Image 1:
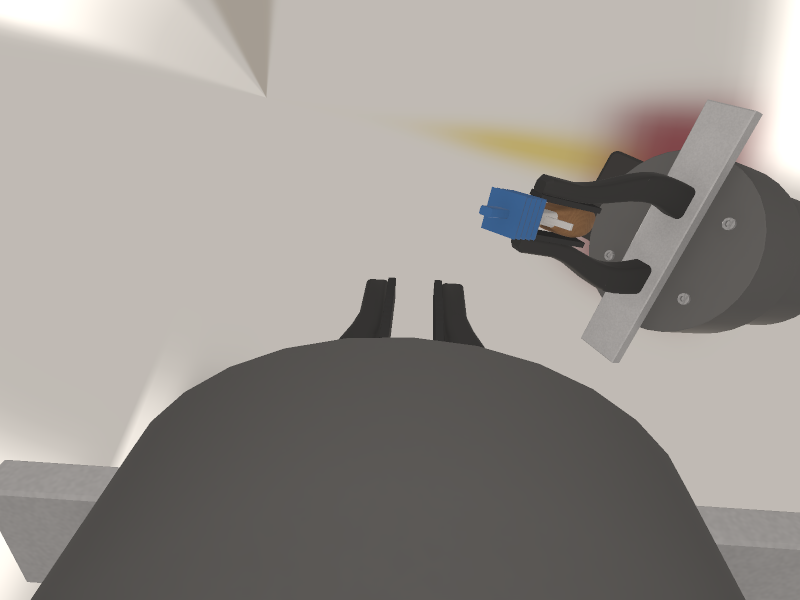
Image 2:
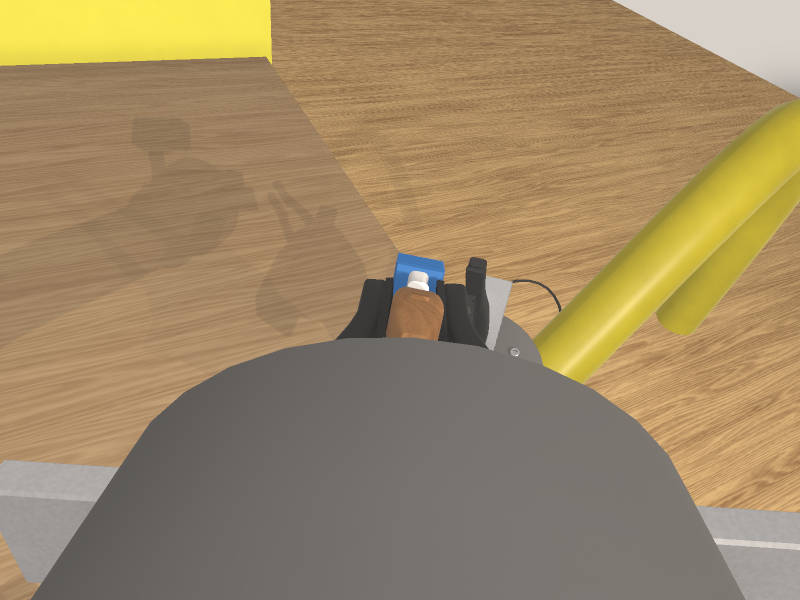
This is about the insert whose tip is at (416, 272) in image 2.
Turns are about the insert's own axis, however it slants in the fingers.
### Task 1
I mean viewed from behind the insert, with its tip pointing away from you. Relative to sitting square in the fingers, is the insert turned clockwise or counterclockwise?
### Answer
clockwise
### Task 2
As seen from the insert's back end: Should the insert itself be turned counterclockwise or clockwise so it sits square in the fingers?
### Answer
counterclockwise
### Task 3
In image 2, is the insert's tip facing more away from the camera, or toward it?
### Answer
away
